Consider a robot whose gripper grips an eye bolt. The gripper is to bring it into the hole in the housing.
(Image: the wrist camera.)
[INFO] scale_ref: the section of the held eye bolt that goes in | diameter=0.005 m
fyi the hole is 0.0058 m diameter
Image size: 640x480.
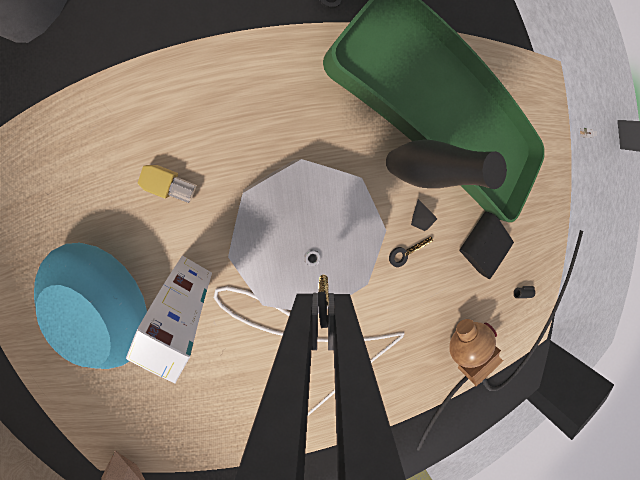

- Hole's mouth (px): (312, 258)
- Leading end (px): (323, 278)
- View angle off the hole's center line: 23 degrees
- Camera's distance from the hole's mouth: 17.7 cm
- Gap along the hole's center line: 25.4 mm
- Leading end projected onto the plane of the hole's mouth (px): (313, 262)
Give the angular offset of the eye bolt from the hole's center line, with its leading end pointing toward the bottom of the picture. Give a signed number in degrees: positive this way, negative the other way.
-1
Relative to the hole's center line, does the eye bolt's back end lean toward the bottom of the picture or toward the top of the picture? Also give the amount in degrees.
1 degree down
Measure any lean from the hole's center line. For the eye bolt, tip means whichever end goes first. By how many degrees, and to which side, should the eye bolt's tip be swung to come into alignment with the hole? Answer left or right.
15 degrees, left
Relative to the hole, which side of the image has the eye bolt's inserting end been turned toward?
Right
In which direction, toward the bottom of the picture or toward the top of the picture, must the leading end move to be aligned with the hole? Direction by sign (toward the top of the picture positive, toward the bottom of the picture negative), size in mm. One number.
2.5
